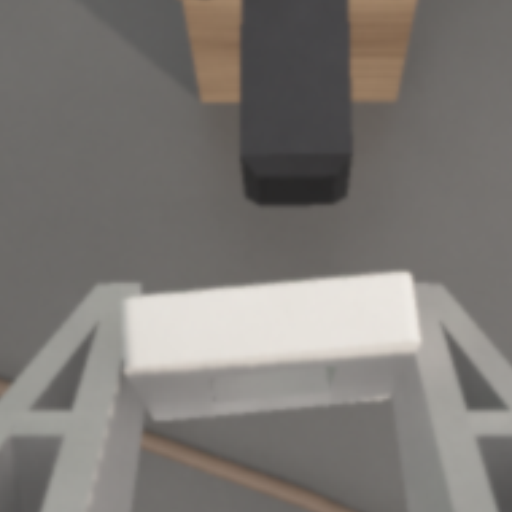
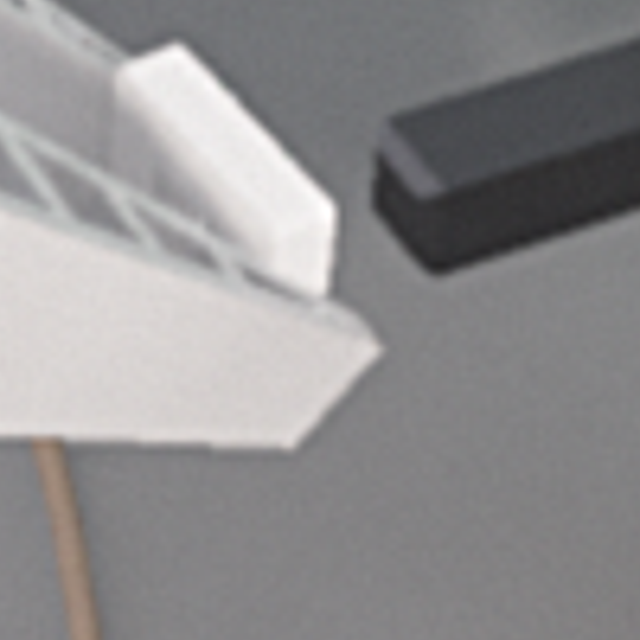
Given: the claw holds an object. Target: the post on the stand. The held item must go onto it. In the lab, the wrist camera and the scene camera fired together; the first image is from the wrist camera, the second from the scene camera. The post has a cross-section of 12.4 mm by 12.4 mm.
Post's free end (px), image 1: [296, 191]
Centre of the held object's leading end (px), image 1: [266, 322]
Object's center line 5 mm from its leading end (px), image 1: [270, 366]
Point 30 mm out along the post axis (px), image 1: [298, 450]
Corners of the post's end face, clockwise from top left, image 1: [256, 176], [335, 175], [332, 205], [259, 205]
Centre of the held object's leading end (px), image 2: [244, 226]
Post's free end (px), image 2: [393, 203]
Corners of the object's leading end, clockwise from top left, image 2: [176, 39], [337, 209], [311, 412], [157, 242]
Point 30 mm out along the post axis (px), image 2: [136, 287]
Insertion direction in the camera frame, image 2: [0.91, -0.29, 0.29]
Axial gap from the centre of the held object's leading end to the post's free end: 16 mm
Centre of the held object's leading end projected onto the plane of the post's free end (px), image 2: [377, 183]
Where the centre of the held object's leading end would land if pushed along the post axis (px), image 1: [266, 191]
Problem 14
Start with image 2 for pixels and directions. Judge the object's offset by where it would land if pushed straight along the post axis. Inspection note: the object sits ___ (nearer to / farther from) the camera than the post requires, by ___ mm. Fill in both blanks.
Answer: Farther from, 2 mm
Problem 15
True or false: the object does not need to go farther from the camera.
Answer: True
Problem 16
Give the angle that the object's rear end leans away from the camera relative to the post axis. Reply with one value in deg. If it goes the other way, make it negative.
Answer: -4
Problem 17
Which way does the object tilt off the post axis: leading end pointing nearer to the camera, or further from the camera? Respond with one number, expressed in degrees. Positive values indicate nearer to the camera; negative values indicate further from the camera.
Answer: -4
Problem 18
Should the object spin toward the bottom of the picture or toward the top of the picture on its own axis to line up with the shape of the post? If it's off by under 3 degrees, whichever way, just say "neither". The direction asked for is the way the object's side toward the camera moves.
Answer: neither
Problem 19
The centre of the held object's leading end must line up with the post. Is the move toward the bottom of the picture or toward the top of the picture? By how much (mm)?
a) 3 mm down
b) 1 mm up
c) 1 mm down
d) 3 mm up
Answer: a
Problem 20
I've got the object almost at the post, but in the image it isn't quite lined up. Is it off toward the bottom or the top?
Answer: top
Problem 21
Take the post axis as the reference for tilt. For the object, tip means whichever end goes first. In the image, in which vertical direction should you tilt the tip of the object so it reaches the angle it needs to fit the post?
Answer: Down
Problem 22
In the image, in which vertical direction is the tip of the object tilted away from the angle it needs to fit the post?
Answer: Up
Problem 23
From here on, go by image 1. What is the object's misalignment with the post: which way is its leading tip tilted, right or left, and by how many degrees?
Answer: Left, 6 degrees
